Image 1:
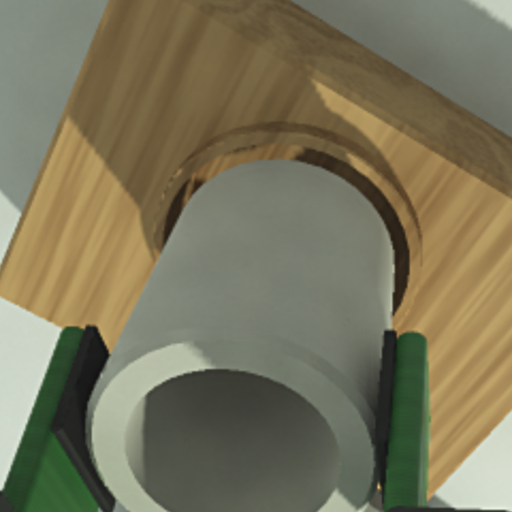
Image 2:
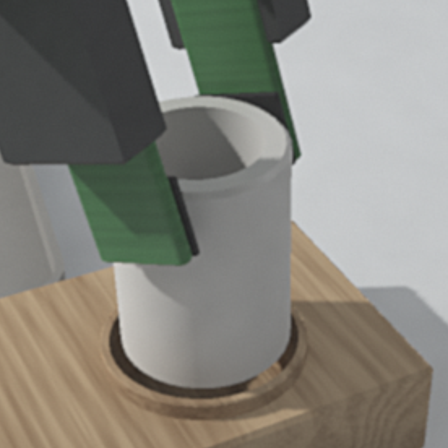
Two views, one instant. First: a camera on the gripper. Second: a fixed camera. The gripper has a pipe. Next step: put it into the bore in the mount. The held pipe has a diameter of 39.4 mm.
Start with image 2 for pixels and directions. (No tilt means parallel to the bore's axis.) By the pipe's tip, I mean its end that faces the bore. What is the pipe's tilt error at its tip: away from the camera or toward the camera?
The tip is off by 2° away from the camera.
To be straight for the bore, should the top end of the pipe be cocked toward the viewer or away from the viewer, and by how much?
Away from the viewer, 2°
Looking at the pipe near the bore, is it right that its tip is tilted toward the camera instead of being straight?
No
